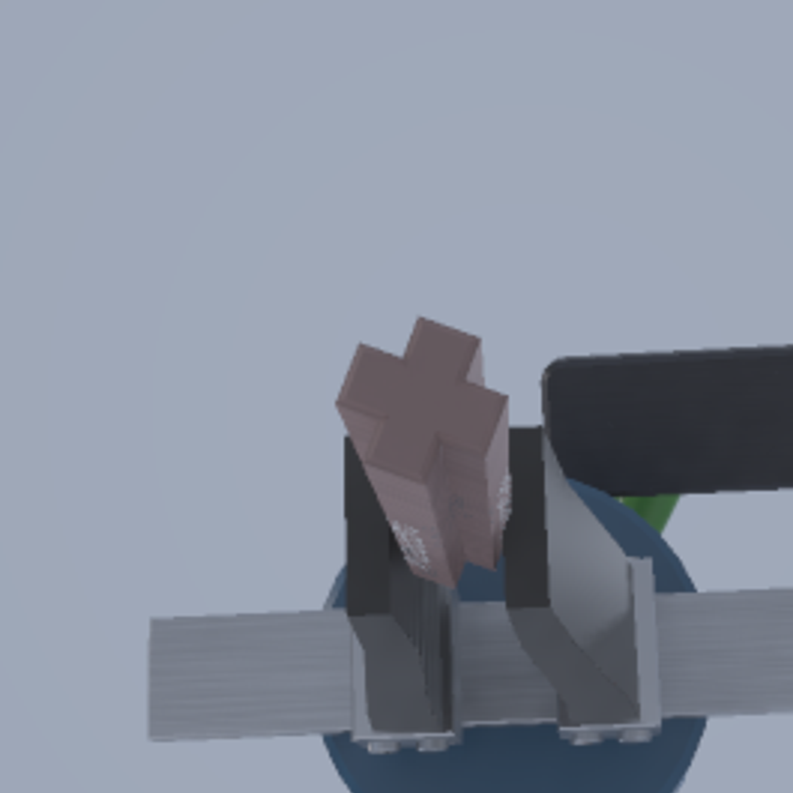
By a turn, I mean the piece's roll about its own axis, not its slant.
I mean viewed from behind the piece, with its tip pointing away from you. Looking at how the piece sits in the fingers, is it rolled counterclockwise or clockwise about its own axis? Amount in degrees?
counterclockwise, 22 degrees
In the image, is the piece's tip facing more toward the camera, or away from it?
toward
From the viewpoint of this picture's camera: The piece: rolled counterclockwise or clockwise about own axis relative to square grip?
clockwise
